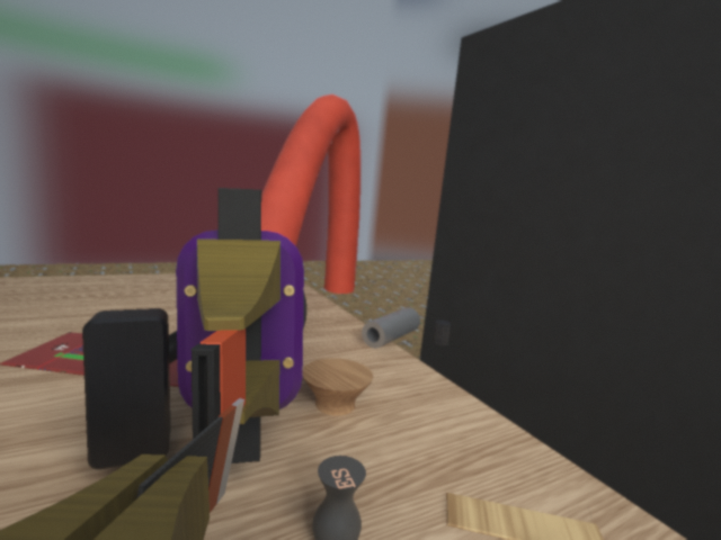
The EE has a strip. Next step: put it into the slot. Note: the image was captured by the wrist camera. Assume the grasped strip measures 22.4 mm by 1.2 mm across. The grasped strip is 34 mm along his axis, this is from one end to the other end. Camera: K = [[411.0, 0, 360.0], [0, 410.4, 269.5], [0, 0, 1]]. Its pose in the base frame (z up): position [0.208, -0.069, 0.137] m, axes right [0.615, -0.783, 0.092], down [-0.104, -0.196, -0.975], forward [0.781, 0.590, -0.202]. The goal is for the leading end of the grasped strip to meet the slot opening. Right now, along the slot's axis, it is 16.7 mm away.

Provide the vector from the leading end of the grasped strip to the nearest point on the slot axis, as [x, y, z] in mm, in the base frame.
[-7.9, 11.0, 2.4]
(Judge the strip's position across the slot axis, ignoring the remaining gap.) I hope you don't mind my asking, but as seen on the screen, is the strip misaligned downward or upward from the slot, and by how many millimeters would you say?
Downward, 4 mm
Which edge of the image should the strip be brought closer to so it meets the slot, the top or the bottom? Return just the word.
top
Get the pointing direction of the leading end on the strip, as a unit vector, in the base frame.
[0.85, 0.50, -0.15]
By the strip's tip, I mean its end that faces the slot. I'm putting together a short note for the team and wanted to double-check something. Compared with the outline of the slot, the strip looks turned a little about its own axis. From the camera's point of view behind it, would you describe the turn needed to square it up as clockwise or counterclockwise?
Counterclockwise
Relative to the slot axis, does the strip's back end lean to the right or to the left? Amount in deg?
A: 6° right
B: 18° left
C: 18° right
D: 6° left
D
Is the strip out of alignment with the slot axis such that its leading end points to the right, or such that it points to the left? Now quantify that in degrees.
Right, 6°
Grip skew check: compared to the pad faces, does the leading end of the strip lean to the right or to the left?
Right
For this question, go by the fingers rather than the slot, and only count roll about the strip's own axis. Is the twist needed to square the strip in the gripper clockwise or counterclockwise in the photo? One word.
counterclockwise
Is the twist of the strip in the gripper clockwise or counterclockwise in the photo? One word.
clockwise
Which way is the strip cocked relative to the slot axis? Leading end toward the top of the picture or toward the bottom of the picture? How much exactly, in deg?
Down, 3°
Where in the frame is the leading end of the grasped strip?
(232, 446)
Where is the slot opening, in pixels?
(202, 399)
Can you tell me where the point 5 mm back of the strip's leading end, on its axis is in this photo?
(221, 457)
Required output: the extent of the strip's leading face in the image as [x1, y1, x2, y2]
[220, 398, 244, 493]
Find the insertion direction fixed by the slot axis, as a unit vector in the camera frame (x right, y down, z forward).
[0.02, -0.10, 0.99]
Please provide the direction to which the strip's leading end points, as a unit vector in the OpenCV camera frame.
[0.12, -0.04, 0.99]
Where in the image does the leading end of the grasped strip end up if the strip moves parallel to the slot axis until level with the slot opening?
(252, 413)
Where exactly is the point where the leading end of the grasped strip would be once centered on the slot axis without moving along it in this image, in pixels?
(172, 430)
